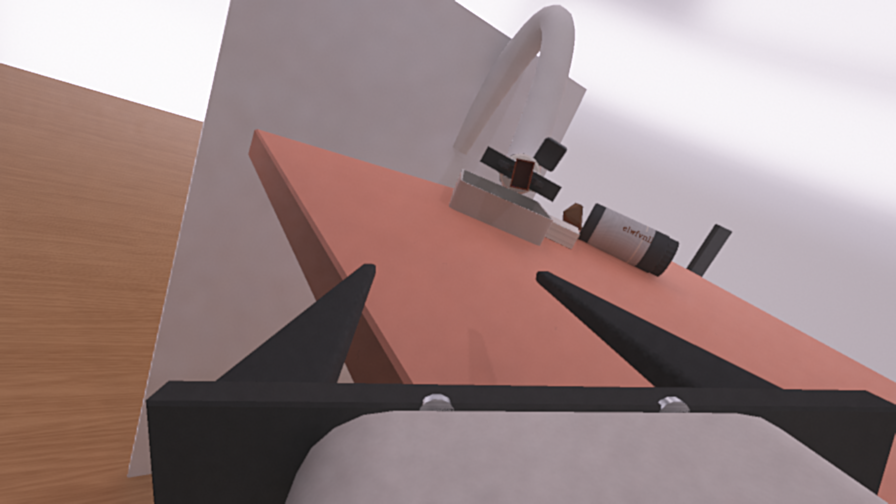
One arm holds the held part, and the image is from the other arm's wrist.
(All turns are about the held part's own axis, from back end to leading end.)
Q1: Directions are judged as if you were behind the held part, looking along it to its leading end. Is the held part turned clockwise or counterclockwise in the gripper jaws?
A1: clockwise
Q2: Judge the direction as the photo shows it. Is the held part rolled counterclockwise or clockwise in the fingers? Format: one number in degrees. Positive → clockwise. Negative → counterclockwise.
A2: -16.7
